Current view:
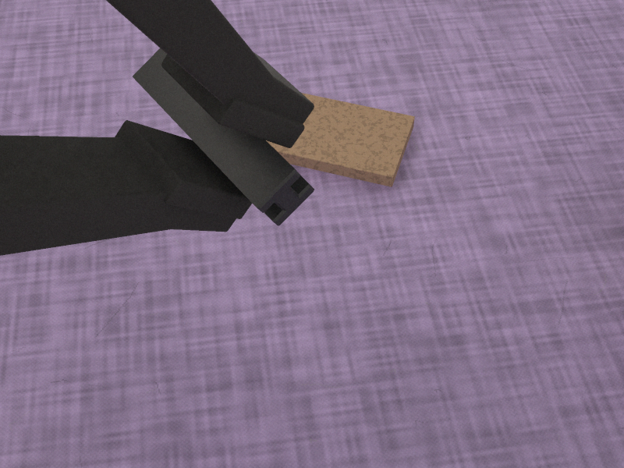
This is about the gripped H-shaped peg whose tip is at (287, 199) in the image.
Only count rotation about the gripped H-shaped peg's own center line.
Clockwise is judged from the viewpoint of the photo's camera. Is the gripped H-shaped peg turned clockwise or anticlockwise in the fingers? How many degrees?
clockwise, 17°

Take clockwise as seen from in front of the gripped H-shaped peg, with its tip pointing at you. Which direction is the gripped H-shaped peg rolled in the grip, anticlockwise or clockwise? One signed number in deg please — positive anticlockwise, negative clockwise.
-17
